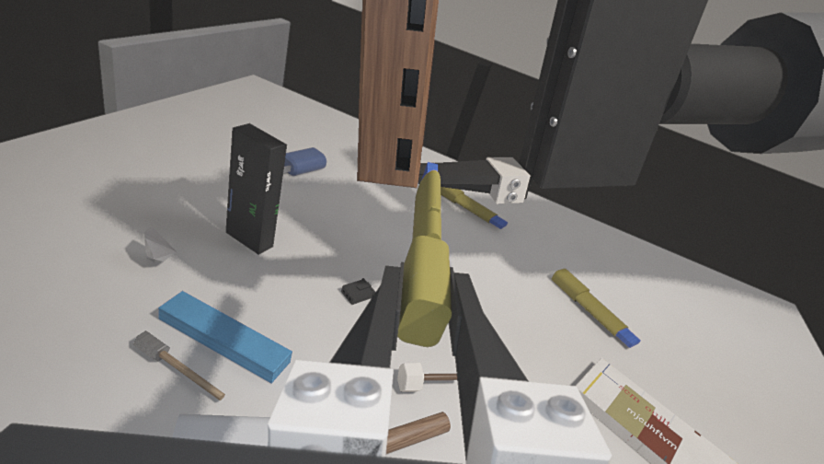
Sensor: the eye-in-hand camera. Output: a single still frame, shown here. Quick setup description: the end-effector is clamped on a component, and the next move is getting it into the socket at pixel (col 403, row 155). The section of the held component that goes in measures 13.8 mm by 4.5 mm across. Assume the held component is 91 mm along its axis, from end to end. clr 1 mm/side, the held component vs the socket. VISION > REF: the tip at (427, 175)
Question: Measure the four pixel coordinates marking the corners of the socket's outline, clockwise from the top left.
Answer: (398, 138), (412, 140), (408, 171), (395, 169)
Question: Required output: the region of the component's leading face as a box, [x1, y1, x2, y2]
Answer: [419, 161, 437, 189]
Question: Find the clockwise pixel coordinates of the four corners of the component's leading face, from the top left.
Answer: (427, 161), (437, 164), (428, 189), (419, 187)
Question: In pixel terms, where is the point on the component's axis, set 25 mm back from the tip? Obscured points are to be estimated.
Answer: (427, 204)
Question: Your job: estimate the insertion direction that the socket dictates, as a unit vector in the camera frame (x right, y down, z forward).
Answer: [0.08, -0.54, 0.84]
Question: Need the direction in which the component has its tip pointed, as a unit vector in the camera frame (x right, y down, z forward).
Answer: [0.04, -0.56, 0.83]
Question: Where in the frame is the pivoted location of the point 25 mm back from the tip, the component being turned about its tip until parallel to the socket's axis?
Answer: (424, 203)
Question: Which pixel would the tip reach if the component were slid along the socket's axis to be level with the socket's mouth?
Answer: (429, 162)
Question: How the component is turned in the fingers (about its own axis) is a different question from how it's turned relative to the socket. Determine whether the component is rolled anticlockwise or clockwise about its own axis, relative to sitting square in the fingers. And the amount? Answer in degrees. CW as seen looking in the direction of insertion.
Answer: 11.0° clockwise
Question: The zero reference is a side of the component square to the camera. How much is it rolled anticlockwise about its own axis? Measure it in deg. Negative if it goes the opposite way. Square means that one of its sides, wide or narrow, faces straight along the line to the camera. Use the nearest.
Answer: -15.9
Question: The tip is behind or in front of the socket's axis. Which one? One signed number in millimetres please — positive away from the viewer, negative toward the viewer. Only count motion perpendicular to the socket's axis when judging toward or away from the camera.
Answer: 1.4
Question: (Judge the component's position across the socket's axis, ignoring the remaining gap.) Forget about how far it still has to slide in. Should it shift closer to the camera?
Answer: Yes
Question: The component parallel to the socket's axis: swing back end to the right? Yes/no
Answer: no
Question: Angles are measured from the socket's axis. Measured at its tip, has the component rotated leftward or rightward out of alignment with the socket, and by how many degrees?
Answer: Leftward, 2.2°
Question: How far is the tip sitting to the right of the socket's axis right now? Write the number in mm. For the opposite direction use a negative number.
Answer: 12.4
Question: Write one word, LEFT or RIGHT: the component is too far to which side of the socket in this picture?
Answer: RIGHT
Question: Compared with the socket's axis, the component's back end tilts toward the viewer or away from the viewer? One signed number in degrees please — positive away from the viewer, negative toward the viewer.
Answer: 0.5
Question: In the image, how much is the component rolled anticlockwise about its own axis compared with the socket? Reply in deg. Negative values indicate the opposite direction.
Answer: -11.0
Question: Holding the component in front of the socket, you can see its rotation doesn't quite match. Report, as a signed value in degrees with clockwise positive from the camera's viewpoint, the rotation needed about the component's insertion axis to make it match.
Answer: -11.0 degrees
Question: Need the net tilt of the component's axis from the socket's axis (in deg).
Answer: 2.2
